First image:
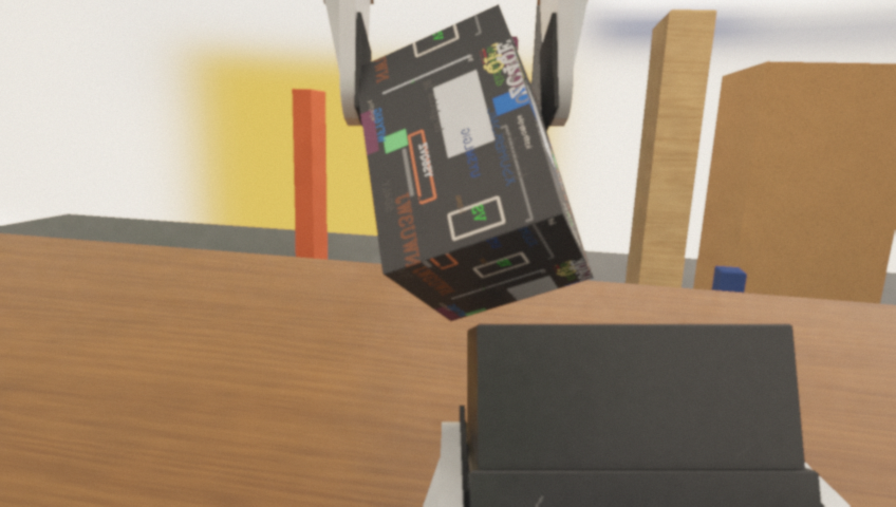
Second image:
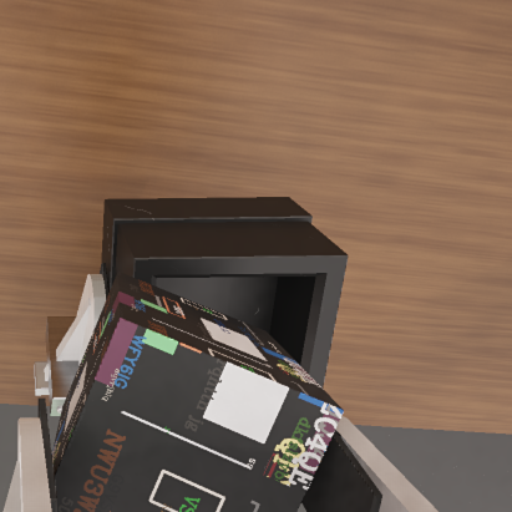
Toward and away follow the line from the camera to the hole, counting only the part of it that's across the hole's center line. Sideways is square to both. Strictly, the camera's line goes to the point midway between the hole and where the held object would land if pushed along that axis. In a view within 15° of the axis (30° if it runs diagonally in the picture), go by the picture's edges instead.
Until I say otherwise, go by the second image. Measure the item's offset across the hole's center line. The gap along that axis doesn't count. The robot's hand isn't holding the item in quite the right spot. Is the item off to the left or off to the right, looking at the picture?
It's off to the left.

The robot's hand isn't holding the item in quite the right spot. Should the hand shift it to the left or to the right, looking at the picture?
It should shift it to the right.

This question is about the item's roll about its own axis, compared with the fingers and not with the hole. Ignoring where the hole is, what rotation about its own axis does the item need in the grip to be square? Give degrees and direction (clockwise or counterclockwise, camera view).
21.9° counterclockwise

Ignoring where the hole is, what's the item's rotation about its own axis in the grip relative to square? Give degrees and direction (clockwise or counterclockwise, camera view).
21.9° clockwise

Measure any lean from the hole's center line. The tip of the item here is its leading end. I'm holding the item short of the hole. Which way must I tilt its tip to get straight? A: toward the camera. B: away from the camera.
A

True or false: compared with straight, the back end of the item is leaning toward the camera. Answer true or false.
true

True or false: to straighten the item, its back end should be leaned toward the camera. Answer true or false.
false

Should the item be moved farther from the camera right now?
Yes

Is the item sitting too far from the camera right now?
No

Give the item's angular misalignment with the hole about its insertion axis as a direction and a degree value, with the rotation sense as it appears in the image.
clockwise 20.3 deg
